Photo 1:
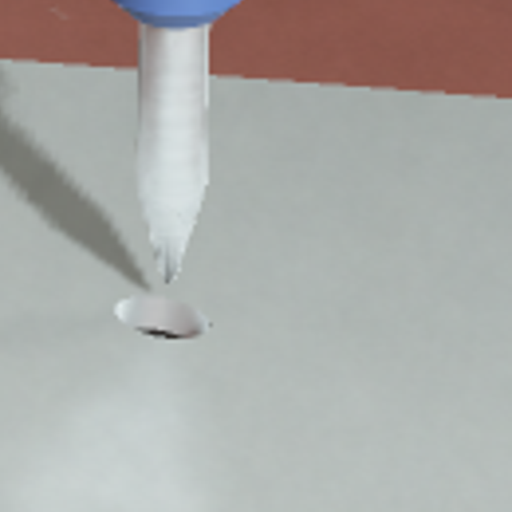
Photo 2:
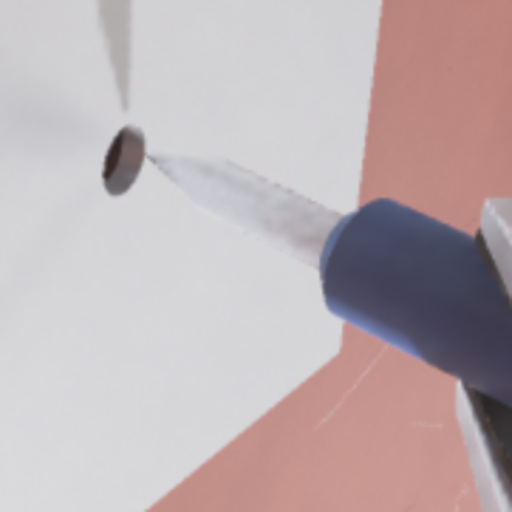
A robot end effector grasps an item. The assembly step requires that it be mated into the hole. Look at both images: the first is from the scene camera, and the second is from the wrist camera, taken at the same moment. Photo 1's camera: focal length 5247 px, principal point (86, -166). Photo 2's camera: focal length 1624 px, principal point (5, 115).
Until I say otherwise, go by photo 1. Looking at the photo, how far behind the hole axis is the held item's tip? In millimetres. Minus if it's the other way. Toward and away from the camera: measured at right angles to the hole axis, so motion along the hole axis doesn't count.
1
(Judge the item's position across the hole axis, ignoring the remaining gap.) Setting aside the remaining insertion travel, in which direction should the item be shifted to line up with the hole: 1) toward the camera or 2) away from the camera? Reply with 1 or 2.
1
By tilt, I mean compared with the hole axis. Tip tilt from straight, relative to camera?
5.3° away from the camera.
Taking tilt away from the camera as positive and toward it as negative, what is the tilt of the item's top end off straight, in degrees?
-5.3°
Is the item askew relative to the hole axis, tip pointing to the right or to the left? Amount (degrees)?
right, 8.0°
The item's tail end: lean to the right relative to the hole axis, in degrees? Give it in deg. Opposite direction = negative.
-8.0
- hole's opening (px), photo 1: (162, 317)
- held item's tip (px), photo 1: (168, 280)
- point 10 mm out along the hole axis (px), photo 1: (184, 199)
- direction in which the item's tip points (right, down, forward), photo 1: [-0.01, 0.92, 0.40]
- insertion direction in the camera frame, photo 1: [-0.16, 0.93, 0.32]
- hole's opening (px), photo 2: (124, 160)
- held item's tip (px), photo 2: (148, 154)
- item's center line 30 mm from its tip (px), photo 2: (409, 279)
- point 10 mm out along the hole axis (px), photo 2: (212, 188)
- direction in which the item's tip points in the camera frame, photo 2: [-0.67, -0.34, 0.66]
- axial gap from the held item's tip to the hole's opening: 3 mm
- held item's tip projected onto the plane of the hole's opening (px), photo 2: (127, 147)
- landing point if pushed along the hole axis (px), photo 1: (163, 310)
